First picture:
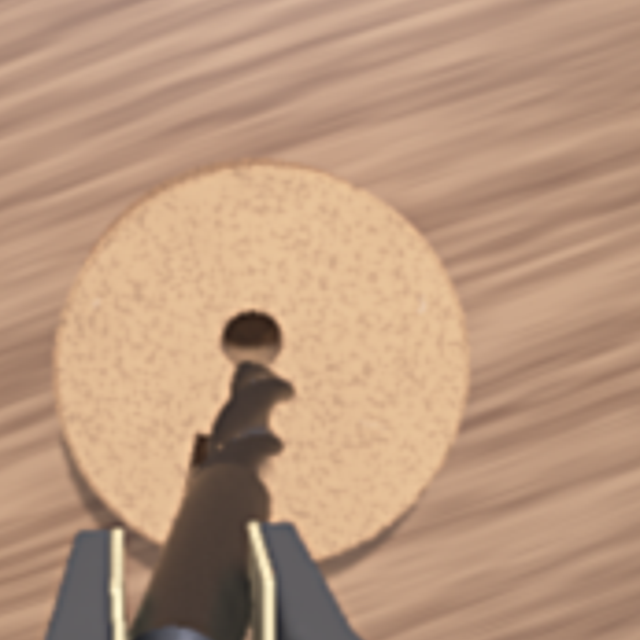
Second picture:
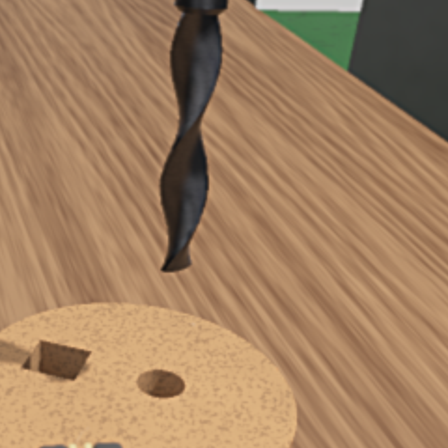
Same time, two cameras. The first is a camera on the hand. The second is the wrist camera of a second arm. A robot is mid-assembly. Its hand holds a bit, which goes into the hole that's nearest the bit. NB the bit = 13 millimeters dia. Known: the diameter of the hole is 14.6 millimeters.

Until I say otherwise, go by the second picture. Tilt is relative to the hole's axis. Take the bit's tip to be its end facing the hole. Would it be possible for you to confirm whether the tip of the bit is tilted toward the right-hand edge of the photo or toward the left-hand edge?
It is tilted toward the right-hand edge.
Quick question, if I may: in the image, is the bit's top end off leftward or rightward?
It is off 2° leftward.
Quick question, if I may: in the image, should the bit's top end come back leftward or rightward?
It should come back 2° rightward.
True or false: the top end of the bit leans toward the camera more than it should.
False
